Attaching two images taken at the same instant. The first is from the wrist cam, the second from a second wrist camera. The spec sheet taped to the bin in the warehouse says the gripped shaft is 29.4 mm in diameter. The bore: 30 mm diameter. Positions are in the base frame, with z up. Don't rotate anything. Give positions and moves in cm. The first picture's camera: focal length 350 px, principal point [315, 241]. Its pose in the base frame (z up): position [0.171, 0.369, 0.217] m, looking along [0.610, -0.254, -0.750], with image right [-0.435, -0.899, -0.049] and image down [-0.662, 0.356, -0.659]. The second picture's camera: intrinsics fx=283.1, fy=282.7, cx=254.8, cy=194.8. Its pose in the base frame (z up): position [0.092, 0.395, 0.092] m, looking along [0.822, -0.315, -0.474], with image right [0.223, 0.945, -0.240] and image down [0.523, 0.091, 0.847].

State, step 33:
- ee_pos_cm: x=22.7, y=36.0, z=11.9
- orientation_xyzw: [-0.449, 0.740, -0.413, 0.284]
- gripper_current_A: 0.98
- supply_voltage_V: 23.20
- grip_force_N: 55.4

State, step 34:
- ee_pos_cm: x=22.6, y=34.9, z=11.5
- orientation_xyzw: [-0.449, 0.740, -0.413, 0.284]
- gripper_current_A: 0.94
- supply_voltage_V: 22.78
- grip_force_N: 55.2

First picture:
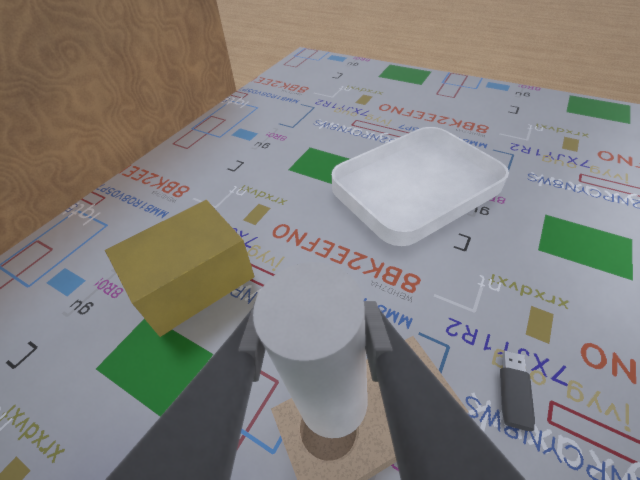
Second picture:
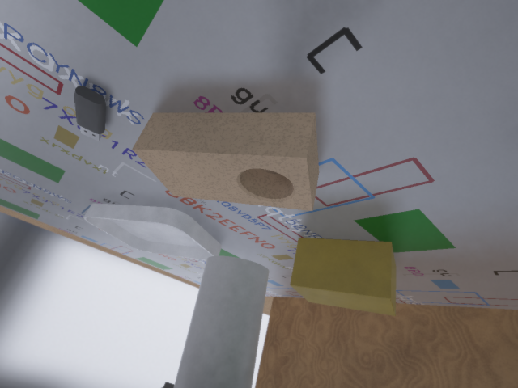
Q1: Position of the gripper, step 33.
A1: x=22.7, y=36.0, z=11.9

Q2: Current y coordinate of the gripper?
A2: 34.9
